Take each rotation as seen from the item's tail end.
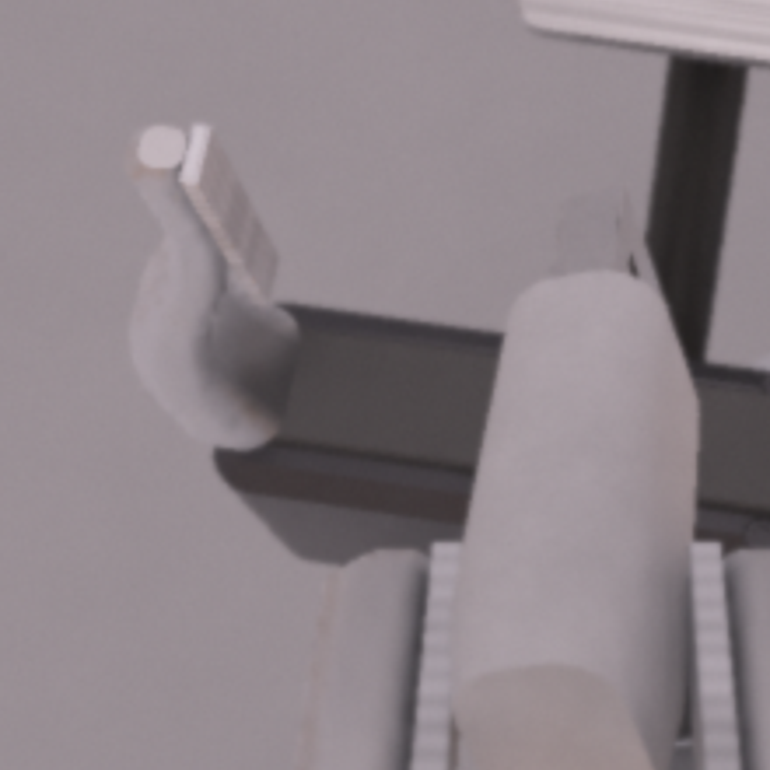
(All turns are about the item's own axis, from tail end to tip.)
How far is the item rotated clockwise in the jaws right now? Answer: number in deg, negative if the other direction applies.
-17

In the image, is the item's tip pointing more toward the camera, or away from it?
Away
